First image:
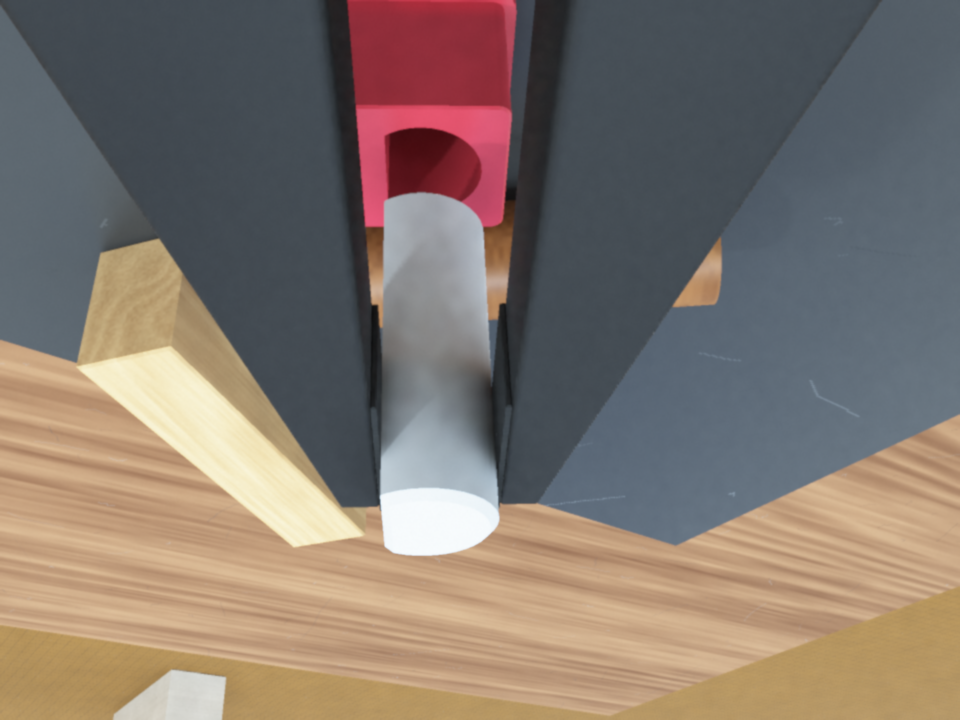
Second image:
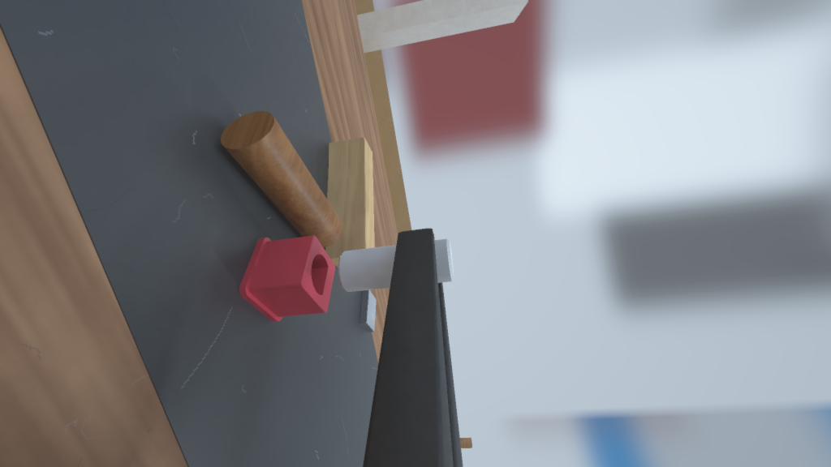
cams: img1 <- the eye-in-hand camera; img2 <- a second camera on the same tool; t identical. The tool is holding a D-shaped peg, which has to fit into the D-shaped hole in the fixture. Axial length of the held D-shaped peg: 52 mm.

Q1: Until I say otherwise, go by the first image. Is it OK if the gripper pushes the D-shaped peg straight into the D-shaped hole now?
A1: Yes. It's lined up and straight, so push it straight in.
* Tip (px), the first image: (421, 229)
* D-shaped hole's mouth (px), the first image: (421, 171)
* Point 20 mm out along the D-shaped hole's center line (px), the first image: (421, 266)
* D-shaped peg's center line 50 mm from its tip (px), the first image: (425, 514)
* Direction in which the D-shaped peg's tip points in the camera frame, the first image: [-0.04, -0.84, 0.55]
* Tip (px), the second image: (345, 271)
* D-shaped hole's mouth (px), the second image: (320, 274)
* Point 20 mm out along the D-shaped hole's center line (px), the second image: (359, 270)
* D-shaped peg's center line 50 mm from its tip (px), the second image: (447, 260)
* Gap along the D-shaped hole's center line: 12.5 mm
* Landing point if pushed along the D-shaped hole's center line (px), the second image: (320, 274)
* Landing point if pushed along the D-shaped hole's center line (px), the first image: (421, 171)
